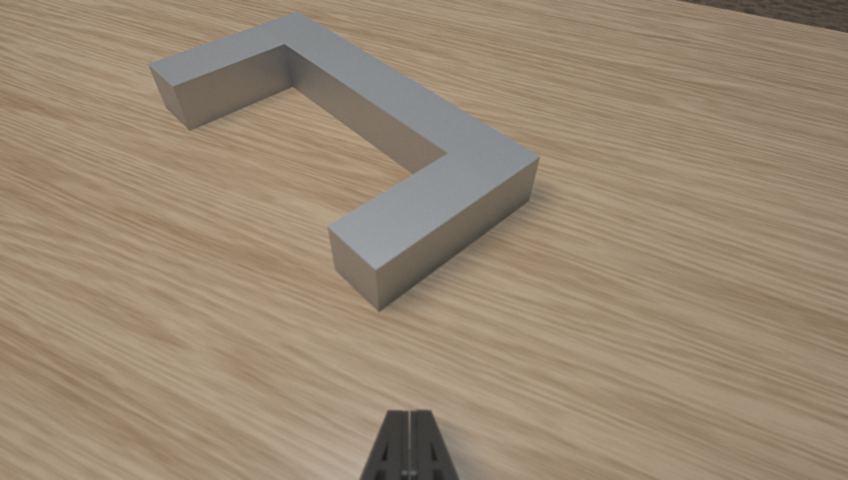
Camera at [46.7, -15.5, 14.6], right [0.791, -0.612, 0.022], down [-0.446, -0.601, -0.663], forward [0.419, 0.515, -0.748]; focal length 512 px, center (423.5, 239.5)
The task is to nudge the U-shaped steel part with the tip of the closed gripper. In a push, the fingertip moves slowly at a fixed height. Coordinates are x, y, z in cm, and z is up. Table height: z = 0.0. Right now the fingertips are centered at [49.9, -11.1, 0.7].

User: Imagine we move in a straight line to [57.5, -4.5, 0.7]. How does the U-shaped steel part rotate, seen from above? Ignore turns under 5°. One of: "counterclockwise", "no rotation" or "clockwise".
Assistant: counterclockwise

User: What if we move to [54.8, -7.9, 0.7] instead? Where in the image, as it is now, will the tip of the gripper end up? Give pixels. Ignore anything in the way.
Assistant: [465, 271]

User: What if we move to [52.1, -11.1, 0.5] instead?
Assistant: [468, 387]

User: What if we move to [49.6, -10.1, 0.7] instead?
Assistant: [380, 408]

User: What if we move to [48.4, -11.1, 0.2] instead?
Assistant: [364, 469]
